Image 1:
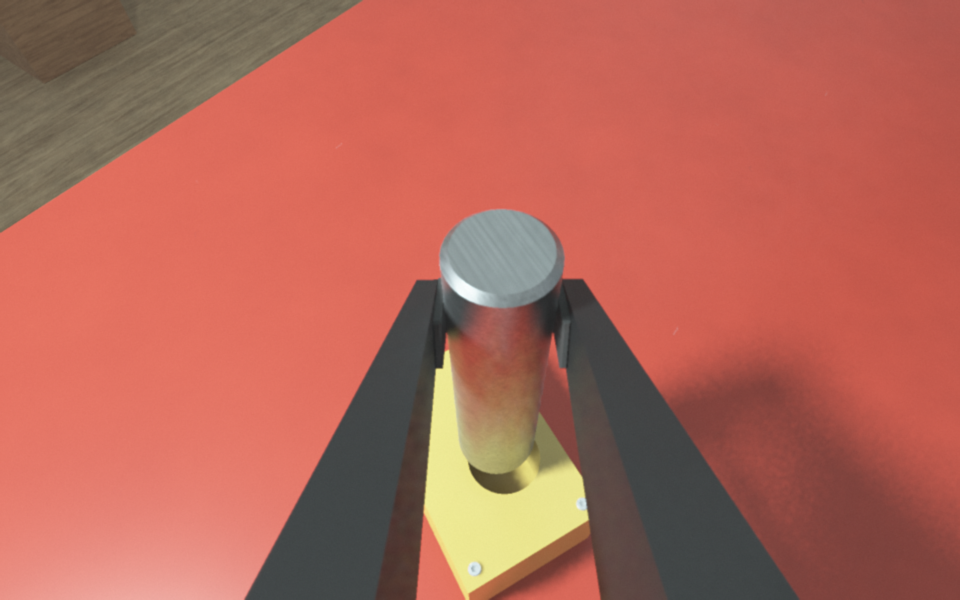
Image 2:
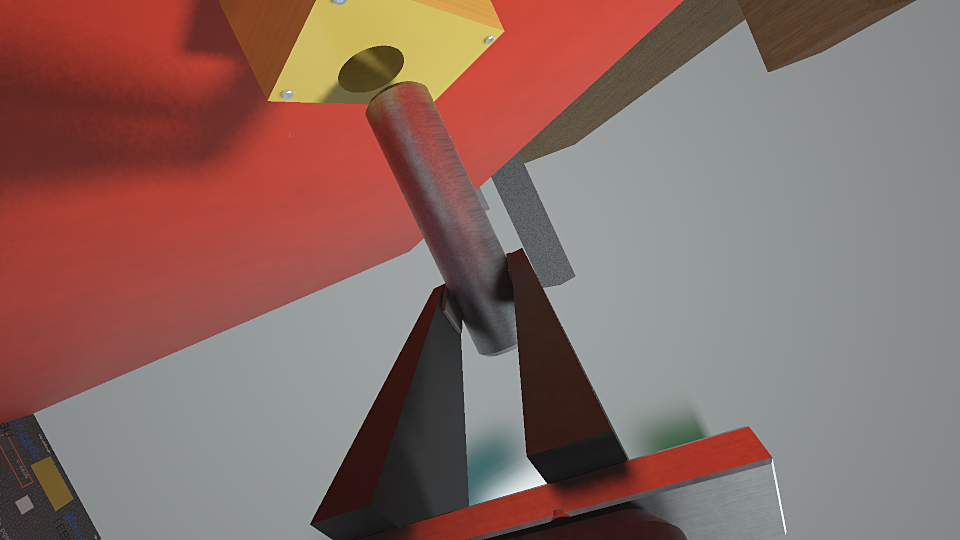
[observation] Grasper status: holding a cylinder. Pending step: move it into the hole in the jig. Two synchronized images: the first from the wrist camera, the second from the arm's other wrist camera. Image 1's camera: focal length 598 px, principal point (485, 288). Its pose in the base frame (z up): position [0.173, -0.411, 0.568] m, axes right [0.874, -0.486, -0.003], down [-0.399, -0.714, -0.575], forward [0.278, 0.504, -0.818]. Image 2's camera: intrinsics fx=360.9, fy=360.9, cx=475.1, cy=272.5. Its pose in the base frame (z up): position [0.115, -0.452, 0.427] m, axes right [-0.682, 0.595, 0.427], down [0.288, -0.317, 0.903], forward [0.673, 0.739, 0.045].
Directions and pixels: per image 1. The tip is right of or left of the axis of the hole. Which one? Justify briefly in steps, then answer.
Tip at (496, 438), hole at (503, 457)
Gap along the axis ≈ 13.3 mm
Pushed straight in, it lands at (495, 450)
Its miss has a component of 8.3 px left
Scale that way ≈ 2.6 px/mm
Offset = 8.3 / 2.6 = 3.2 mm
So: left
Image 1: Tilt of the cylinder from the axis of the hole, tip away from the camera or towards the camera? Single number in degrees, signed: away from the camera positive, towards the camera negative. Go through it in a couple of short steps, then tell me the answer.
Tip at (496, 438)
50 mm back along its center line: (498, 376)
If it were straight, that would be at (498, 376)
The difference has a component of 0.0 px towards the camera
At about 3.01 px/mm, that's 0.0 / 3.01 = 0.0 mm
Its back end leans asin(0.0 / 50) = 0° that way
So: 0
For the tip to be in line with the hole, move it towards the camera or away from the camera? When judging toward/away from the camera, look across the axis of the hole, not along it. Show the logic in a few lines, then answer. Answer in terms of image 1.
Image 1: tip at (496, 438), hole at (503, 457)
Image 2: tip at (395, 99), hole at (372, 70)
Let g be the gap along the axis, d the offset away from image 1's camera, and s the offset to the right in image 1
s ≈ -3.2 mm
In image 1 it looks 6.6 mm out along the axis: 0.33 g + 0.94 d + 0.02 s = 6.6
In image 2 it looks 12.4 mm out along the axis: 0.87 g + 0.48 d + 0.09 s = 12.4
Solving: g = 13.2 mm, d = 2.4 mm
So: towards
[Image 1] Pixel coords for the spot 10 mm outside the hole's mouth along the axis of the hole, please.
(504, 448)
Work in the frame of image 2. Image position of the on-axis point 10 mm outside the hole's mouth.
(382, 94)
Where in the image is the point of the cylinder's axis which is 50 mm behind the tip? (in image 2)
(448, 211)
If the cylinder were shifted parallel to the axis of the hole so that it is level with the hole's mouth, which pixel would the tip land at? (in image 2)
(381, 69)
